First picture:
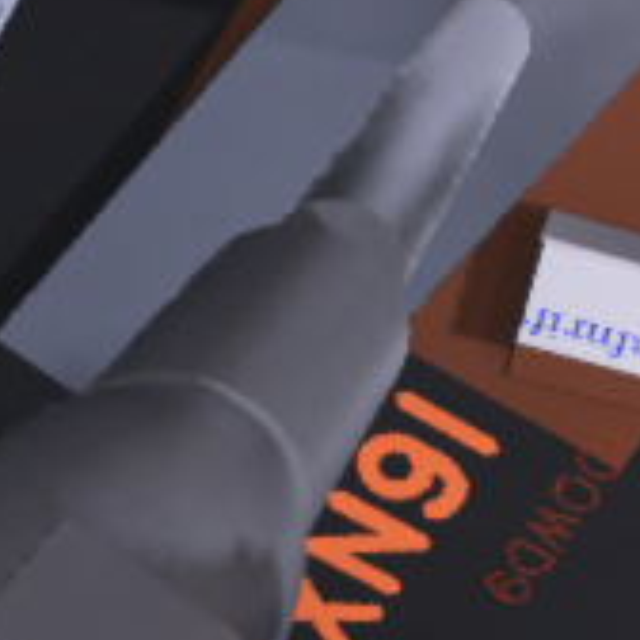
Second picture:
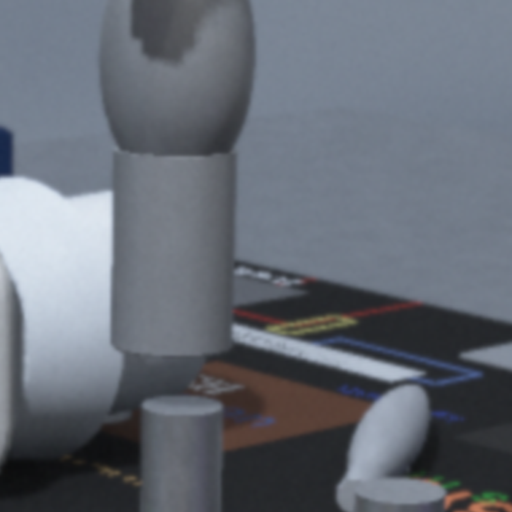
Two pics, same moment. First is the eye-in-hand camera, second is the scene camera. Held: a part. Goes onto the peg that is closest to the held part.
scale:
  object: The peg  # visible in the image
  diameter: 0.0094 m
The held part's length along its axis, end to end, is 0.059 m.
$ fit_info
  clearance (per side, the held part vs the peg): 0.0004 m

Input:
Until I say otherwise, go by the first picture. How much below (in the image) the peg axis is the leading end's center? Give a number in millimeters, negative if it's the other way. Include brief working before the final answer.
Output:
Leading end at (301, 322), peg at (337, 262)
Gap along the axis ≈ 6.6 mm
Pushed straight on, it lands at (325, 285)
Its miss has a component of 22.1 px toward the bottom of the picture
Scale that way ≈ 13.52 px/mm
Offset = 22.1 / 13.52 = 1.6 mm
Answer: +1.6
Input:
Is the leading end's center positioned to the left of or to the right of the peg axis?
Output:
left
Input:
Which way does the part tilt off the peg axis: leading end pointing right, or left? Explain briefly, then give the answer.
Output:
Leading end at (301, 322)
30 mm back along its center line: (121, 565)
If it were straight, that would be at (144, 563)
The difference has a component of 23.5 px left
At about 20.88 px/mm, that's 23.5 / 20.88 = 1.1 mm
Its tail end leans asin(1.1 / 30) = 2° that way, so its leading end points right
Answer: right
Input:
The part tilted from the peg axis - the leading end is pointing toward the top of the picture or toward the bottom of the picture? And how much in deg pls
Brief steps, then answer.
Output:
Leading end at (301, 322)
30 mm back along its center line: (121, 565)
If it were straight, that would be at (144, 563)
The difference has a component of 1.5 px toward the bottom of the picture
At about 17.83 px/mm, that's 1.5 / 17.83 = 0.1 mm
Its tail end leans asin(0.1 / 30) = 0° that way
Answer: 0 degrees
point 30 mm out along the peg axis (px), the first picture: (202, 469)
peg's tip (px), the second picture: (182, 405)
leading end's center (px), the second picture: (171, 346)
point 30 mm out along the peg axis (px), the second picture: (186, 143)
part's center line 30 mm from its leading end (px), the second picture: (176, 81)
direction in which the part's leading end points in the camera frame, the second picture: [-0.02, 0.96, 0.28]
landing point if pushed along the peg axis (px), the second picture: (170, 402)
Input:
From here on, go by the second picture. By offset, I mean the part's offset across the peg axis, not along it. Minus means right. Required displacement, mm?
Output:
-1.4 mm
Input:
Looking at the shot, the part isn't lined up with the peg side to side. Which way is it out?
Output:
Left
